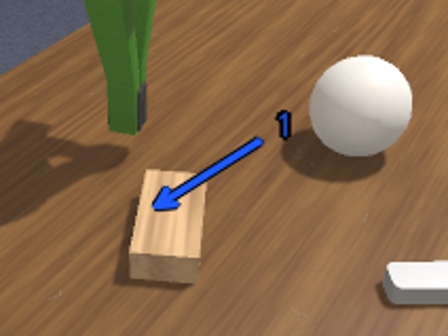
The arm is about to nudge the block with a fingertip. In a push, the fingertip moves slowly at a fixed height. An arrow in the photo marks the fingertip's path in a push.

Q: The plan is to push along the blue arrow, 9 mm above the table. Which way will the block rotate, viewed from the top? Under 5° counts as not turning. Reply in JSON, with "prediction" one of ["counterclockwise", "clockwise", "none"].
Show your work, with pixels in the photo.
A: The push goes from [258, 141] to [157, 206].
In the photo, it goes mostly left.
The center of mass is at [170, 223]. Projected to the push's height, it's at [170, 218].
The push's line passes above the center of mass.
Pushing left, above the center of mass, turns it counterclockwise.
Answer: {"prediction": "counterclockwise"}
